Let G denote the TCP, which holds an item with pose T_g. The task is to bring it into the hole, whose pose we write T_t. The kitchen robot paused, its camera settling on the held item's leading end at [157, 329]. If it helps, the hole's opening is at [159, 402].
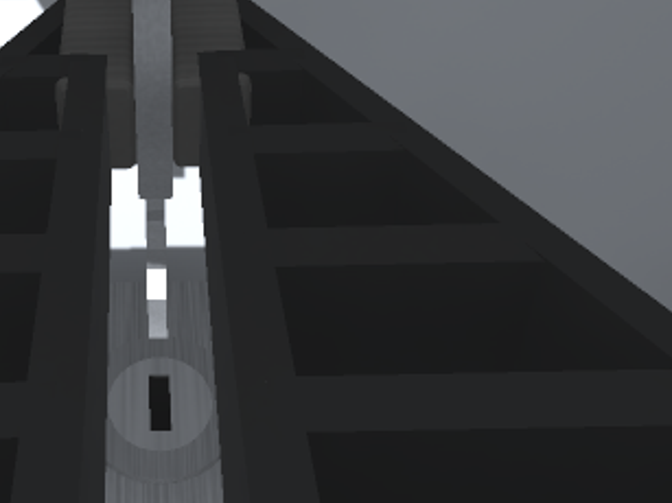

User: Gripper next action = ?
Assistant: It's lined up and straight, so push it straight in.
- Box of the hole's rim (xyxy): [148, 374, 171, 431]
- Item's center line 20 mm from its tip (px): [155, 210]
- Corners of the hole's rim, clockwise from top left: [148, 375], [169, 374], [171, 430], [149, 431]
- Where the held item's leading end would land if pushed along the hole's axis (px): [159, 402]
